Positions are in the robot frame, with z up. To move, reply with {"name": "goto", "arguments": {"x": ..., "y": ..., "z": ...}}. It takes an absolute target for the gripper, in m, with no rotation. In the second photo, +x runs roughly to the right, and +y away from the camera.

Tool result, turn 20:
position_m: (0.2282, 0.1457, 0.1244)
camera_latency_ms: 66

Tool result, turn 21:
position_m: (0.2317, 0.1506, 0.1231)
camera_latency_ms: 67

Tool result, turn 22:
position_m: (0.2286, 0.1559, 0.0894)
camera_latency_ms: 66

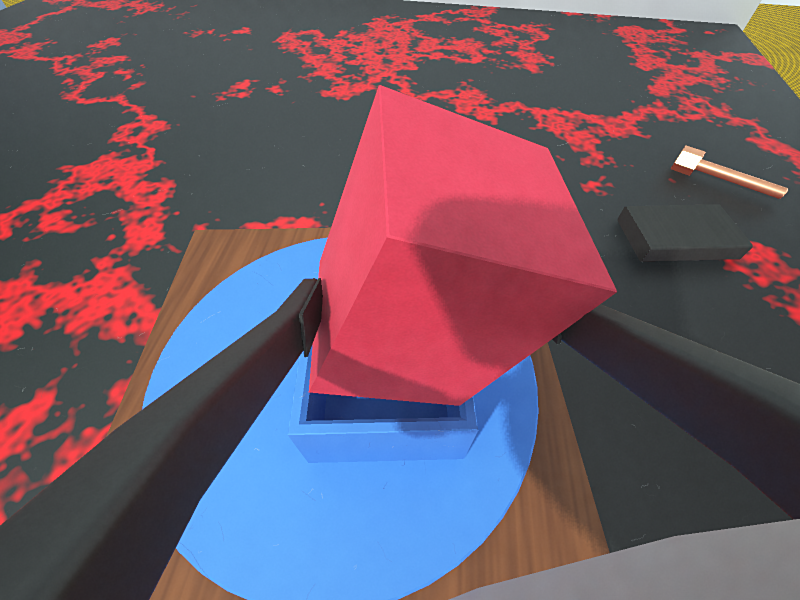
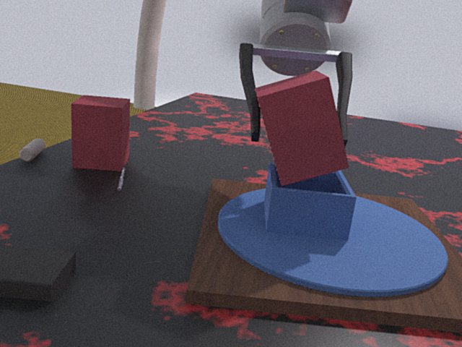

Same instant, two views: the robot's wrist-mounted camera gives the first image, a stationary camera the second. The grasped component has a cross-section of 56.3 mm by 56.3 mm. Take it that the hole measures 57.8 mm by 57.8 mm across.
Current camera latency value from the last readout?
66 ms
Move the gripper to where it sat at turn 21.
{"name": "goto", "arguments": {"x": 0.2317, "y": 0.1506, "z": 0.1231}}
